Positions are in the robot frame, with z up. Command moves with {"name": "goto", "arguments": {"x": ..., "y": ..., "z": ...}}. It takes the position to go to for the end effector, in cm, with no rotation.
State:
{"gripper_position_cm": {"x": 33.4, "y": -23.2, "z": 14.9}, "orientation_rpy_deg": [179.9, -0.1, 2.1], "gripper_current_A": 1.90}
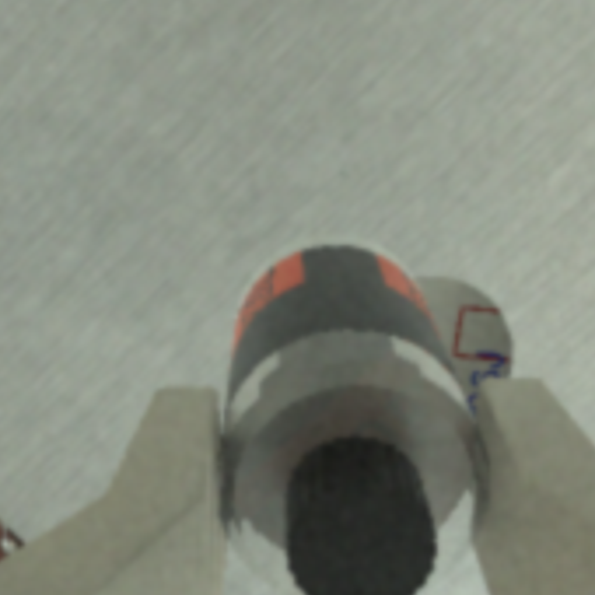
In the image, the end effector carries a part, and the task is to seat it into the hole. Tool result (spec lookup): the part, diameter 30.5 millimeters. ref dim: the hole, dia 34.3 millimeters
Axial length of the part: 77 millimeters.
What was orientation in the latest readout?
[179.9, -0.1, 2.1]
